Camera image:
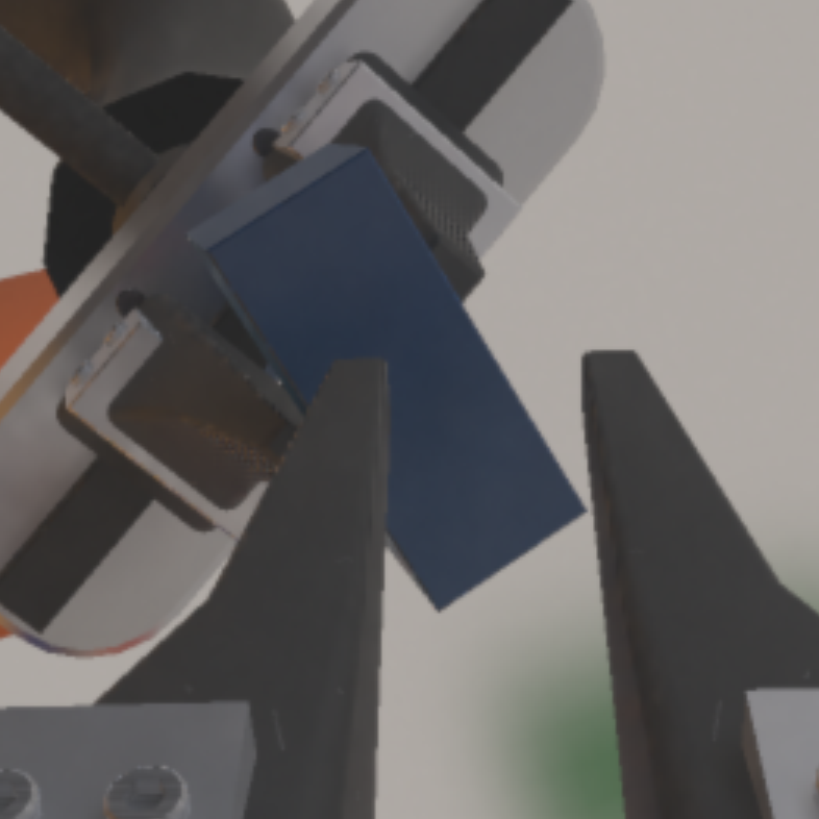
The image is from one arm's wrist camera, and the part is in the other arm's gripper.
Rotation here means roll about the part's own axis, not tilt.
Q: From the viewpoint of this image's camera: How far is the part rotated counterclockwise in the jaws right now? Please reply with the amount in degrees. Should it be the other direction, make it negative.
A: -17

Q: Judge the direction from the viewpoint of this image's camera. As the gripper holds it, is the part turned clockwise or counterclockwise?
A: Clockwise

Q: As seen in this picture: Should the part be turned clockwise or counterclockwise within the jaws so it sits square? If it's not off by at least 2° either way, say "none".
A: Counterclockwise

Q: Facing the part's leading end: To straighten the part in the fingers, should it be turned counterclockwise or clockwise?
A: Counterclockwise
